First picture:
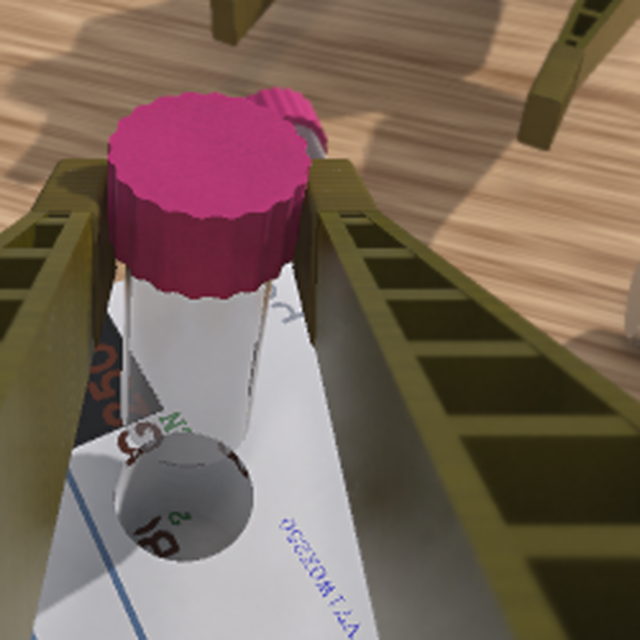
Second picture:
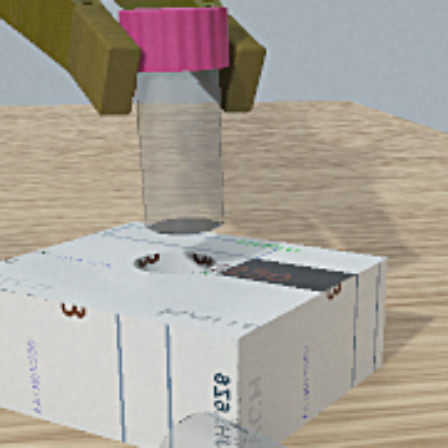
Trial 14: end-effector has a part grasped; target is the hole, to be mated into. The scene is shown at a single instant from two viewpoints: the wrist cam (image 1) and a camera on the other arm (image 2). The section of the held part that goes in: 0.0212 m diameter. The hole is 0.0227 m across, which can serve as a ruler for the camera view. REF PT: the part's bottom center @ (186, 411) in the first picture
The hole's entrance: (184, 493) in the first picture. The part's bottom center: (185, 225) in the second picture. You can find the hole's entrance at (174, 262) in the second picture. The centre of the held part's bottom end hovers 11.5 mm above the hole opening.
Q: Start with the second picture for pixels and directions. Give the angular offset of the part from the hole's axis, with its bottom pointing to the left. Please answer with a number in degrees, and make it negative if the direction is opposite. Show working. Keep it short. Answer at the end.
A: Bottom at (185, 225)
50 mm back along its center line: (173, 25)
If it were straight, that would be at (180, 25)
The difference has a component of 6.8 px to the left
At about 4.1 px/mm, that's 6.8 / 4.1 = 1.7 mm
Its back end leans asin(1.7 / 50) = 2° that way, so its bottom points to the right
So: -2

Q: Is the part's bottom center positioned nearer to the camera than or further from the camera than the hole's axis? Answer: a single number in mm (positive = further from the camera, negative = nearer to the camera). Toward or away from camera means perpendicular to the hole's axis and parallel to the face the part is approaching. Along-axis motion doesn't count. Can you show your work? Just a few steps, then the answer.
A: The second picture: bottom at (185, 225), hole at (174, 262)
The first picture: bottom at (186, 411), hole at (184, 493)
Let g be the gap along the axis, d the offset away from the second picture's camera, and s the offset to the right in the second picture
s ≈ 3.0 mm
In the second picture it looks 9.5 mm out along the axis: 0.97 g + 0.26 d = 9.5
In the first picture it looks 12.0 mm out along the axis: 0.54 g - 0.76 d + 0.36 s = 12.0
Solving: g = 11.5 mm, d = -6.2 mm
So: -6.2

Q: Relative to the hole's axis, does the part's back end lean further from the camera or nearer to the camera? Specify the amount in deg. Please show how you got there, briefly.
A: If it were straight, the part would be seen about 77° from end-on
It's seen about 76° from end-on
Its back end leans 77 - 76 = 1° nearer to the camera, so its bottom points further from the camera
So: 1° nearer

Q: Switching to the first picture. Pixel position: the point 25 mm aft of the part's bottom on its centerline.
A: (195, 304)

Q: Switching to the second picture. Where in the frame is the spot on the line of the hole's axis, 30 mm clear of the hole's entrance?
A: (171, 151)

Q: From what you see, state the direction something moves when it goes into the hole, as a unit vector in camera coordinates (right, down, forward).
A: [0.00, 0.94, 0.33]

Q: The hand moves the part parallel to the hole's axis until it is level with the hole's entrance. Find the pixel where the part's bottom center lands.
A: (186, 268)

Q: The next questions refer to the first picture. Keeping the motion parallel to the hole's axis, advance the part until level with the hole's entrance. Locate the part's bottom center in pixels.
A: (185, 455)
